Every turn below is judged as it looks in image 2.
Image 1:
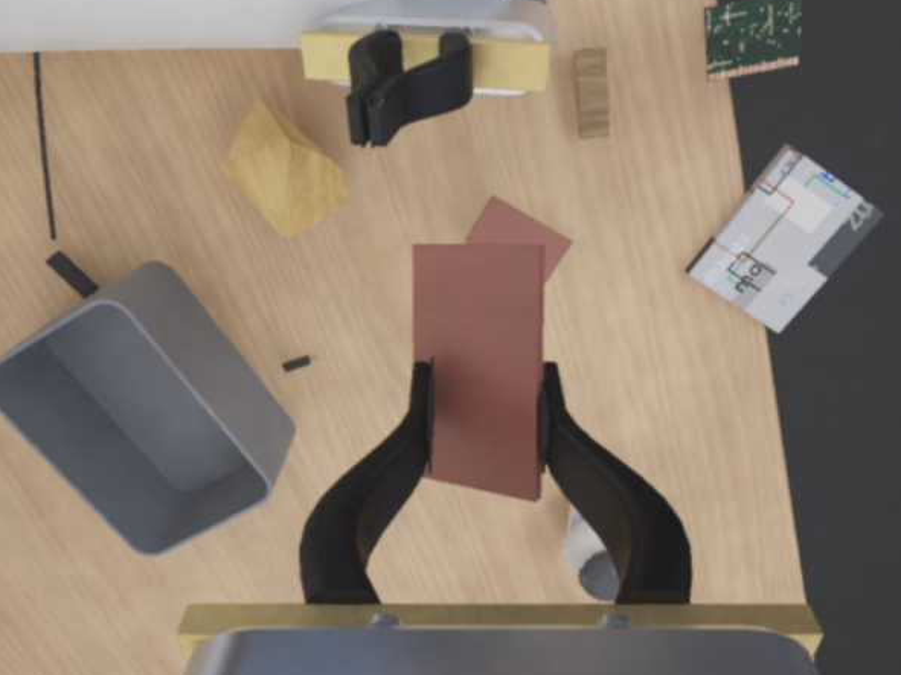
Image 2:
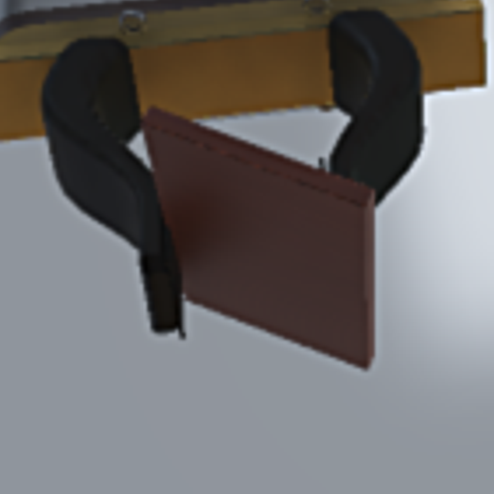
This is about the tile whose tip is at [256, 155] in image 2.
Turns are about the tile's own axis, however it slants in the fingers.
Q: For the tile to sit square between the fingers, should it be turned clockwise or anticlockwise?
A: Anticlockwise

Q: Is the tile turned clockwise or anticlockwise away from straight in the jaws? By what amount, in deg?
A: Clockwise, 32°
